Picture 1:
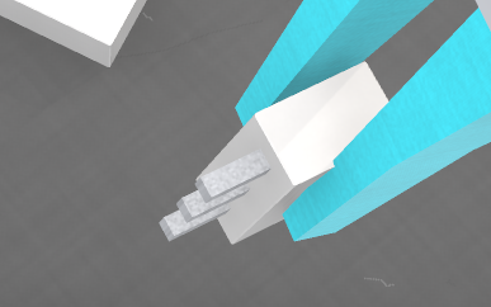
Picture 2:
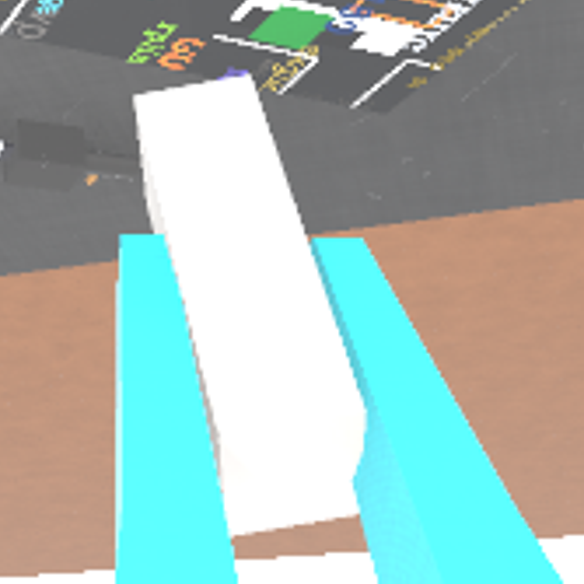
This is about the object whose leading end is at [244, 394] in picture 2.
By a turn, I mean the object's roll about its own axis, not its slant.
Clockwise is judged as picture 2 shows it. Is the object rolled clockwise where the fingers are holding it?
No
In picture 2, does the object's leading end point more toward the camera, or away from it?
Away
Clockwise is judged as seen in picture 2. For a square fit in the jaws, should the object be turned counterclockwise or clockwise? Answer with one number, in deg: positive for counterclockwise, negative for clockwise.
-7
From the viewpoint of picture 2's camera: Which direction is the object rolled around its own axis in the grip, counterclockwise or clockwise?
Counterclockwise
